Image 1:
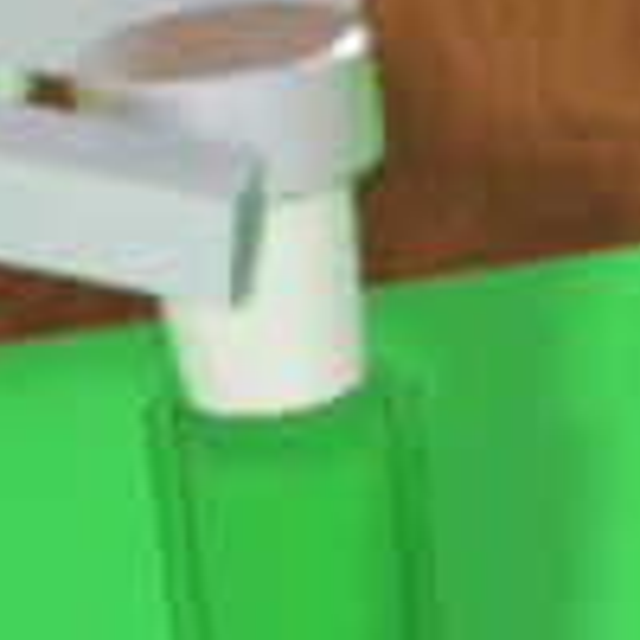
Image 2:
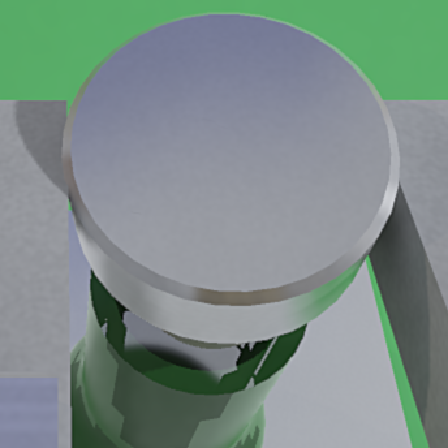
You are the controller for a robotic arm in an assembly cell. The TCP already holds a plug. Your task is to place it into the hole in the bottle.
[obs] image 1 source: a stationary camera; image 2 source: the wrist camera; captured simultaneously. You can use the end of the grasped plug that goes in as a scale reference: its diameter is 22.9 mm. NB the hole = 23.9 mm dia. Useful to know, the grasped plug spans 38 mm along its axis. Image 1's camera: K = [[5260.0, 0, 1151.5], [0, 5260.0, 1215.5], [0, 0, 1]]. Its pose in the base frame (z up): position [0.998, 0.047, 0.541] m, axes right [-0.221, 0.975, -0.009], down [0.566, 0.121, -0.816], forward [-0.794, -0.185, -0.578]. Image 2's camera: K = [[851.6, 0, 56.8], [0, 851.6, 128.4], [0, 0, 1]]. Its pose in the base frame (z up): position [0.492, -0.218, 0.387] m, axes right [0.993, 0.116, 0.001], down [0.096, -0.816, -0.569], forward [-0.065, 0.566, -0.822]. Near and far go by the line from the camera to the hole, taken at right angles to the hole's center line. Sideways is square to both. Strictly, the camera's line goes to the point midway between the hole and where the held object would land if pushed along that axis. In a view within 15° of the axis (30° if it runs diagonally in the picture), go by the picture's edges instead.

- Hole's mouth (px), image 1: [282, 405]
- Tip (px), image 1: [276, 382]
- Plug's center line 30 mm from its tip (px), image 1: [230, 117]
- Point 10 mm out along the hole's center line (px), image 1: [272, 323]
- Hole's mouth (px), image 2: [199, 285]
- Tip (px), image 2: [209, 276]
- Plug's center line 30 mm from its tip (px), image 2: [221, 178]
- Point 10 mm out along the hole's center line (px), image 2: [209, 253]
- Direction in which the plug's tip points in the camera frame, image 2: [0.11, 0.49, 0.87]
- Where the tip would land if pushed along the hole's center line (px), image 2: [205, 286]
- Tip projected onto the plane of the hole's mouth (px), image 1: [279, 409]
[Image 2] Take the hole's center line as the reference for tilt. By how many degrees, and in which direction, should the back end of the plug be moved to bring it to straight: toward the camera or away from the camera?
7°, away from the camera
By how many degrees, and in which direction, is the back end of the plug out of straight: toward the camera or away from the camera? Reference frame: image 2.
7°, toward the camera
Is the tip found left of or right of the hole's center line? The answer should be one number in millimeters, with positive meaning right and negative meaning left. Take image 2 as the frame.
0.9
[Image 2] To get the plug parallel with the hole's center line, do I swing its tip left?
Yes
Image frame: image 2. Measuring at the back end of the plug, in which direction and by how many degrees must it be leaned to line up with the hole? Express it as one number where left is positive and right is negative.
-4°
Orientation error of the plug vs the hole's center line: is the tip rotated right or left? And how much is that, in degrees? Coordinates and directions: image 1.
Right, 3°
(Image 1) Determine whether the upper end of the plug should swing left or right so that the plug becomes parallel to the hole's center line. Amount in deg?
Right, 3°
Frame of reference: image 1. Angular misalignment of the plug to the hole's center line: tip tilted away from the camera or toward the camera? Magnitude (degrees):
Toward, 8°
